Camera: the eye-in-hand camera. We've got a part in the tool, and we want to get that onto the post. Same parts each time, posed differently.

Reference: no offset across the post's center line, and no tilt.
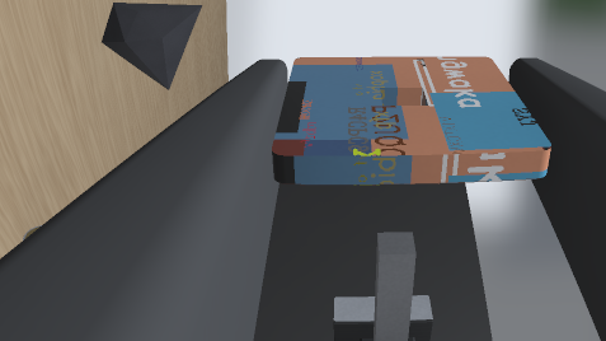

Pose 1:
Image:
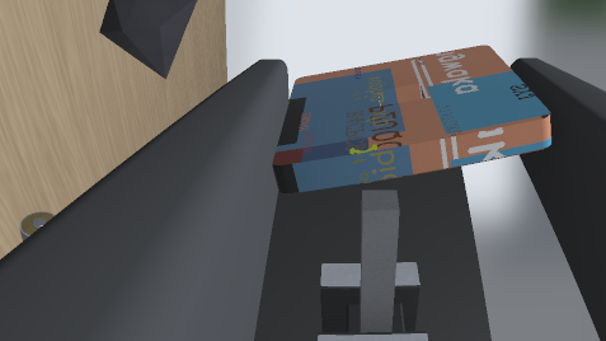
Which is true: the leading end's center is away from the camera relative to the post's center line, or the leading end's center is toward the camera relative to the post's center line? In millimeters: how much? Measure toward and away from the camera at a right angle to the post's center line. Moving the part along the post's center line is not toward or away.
toward, 5 mm
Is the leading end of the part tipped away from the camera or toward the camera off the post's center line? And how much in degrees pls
toward, 2.8°
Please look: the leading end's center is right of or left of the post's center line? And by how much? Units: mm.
right, 4 mm
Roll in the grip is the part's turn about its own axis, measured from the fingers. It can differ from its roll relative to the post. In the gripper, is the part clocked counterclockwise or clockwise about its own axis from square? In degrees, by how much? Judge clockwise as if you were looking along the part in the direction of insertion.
clockwise, 0.3°
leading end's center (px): (405, 120)

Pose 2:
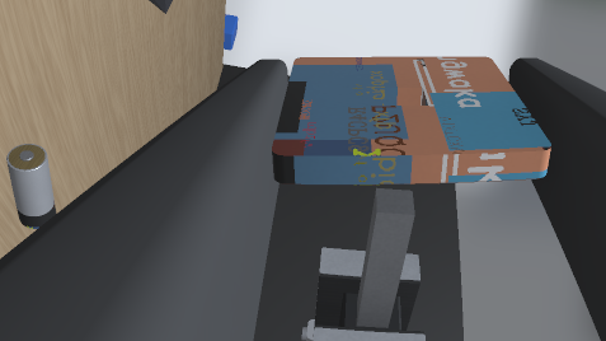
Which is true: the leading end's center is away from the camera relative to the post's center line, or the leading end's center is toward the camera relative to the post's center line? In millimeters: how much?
away, 1 mm
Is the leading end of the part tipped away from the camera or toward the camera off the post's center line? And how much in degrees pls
toward, 5.4°
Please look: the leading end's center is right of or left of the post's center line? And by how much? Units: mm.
left, 1 mm
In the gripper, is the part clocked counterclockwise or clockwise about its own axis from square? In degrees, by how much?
0.0°
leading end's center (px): (402, 122)

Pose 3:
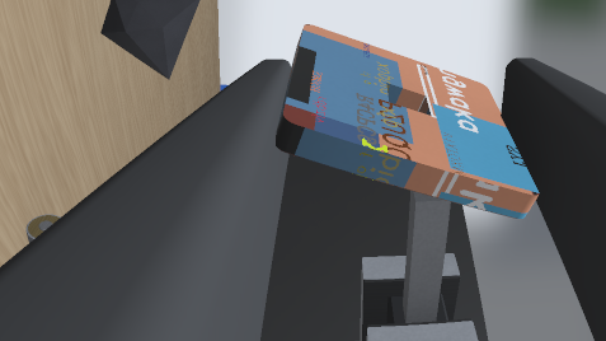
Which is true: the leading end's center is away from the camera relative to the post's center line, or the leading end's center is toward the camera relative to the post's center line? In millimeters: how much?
toward, 8 mm
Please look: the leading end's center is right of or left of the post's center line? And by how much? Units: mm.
left, 7 mm
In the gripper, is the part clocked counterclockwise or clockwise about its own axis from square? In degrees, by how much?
clockwise, 0.5°
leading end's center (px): (397, 122)

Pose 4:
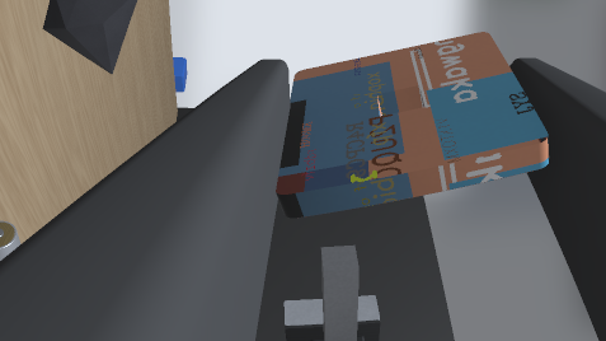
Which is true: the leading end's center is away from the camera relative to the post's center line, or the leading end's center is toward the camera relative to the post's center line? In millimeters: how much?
away, 2 mm
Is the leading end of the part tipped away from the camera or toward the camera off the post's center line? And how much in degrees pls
away, 2.4°
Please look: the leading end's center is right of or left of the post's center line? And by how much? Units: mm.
right, 11 mm
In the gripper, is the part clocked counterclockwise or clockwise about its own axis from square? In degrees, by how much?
counterclockwise, 0.2°
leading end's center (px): (405, 124)

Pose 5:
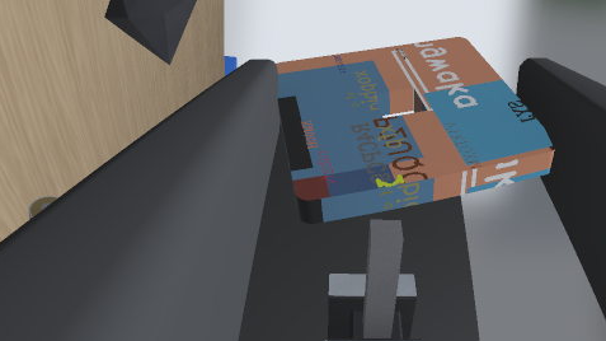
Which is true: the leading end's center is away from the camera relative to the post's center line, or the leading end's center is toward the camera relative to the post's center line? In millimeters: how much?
toward, 12 mm
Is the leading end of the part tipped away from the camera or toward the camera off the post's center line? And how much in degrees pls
away, 6.2°
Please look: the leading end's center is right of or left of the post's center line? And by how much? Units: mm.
right, 1 mm
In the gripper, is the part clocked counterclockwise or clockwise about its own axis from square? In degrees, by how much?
counterclockwise, 11.6°
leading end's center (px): (399, 125)

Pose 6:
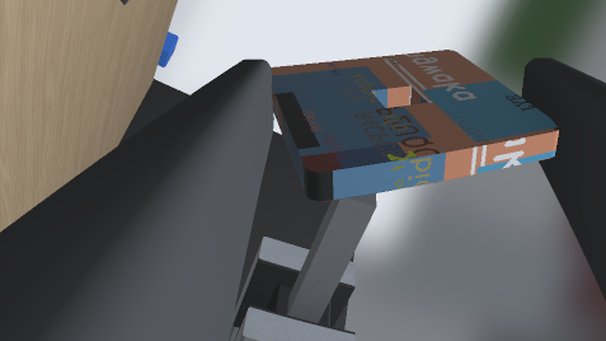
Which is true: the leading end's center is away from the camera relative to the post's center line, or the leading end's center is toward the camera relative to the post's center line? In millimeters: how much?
toward, 4 mm
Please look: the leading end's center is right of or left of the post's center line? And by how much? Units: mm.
right, 1 mm
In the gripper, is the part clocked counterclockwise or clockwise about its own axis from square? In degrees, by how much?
counterclockwise, 16.0°
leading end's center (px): (398, 122)

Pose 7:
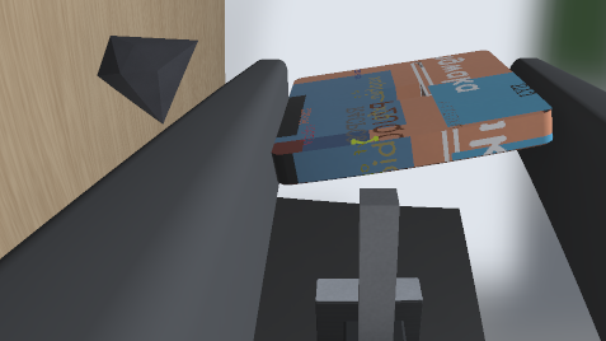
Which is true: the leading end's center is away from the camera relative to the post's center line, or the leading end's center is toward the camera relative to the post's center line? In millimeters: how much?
toward, 2 mm
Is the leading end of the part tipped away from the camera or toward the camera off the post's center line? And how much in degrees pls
away, 1.1°
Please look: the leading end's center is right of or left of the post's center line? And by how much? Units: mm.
right, 4 mm
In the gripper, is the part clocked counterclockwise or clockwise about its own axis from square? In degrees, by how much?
0.0°
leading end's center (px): (404, 119)
